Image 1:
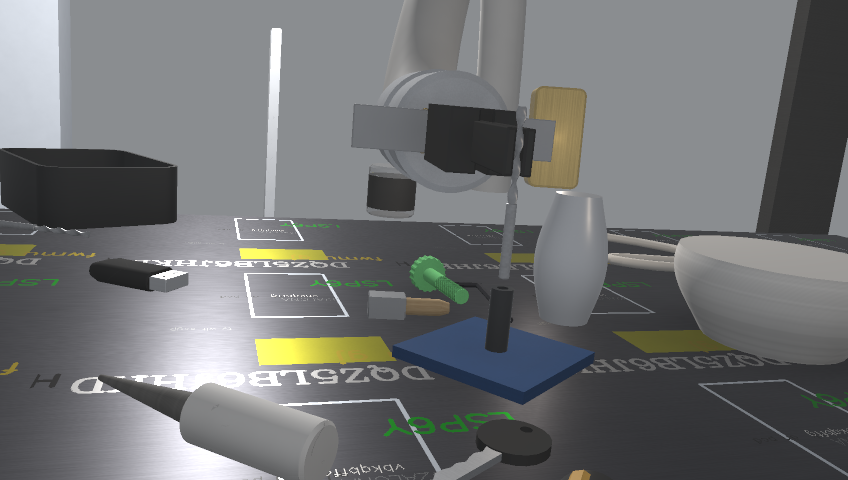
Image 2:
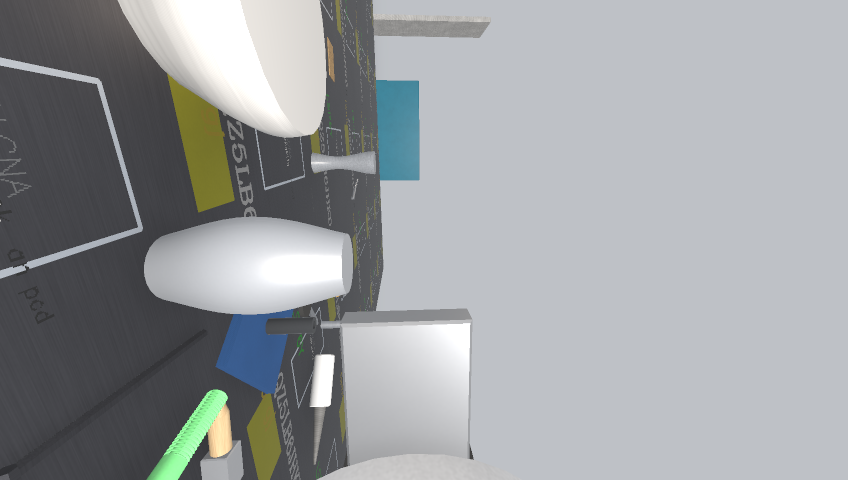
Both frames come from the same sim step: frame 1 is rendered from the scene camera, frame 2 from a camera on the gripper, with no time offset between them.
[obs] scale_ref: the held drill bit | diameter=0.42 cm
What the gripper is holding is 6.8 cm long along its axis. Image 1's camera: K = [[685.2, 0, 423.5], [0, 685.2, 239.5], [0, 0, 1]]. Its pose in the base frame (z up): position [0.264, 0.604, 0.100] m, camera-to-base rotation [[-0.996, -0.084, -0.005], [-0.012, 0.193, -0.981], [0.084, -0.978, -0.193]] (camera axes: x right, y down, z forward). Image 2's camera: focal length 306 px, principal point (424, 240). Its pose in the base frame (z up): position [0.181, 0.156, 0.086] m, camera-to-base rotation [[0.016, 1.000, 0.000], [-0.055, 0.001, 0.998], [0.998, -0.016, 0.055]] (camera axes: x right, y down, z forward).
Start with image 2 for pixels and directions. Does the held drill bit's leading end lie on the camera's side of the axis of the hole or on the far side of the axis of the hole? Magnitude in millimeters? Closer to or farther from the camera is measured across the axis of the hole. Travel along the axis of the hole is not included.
0.0 mm
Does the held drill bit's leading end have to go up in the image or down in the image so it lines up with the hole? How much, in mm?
0.0 mm
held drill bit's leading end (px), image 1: (503, 278)
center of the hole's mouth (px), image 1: (502, 287)
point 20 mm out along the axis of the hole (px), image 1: (508, 239)
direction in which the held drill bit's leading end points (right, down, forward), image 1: [-0.08, 0.98, 0.19]
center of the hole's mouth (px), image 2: (314, 325)
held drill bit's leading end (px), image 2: (321, 324)
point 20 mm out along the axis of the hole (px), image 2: (348, 324)
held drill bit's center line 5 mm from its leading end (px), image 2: (329, 324)
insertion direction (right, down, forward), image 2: [-1.00, 0.02, -0.05]
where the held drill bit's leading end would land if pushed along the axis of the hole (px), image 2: (314, 325)
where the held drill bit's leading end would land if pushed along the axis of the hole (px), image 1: (502, 287)
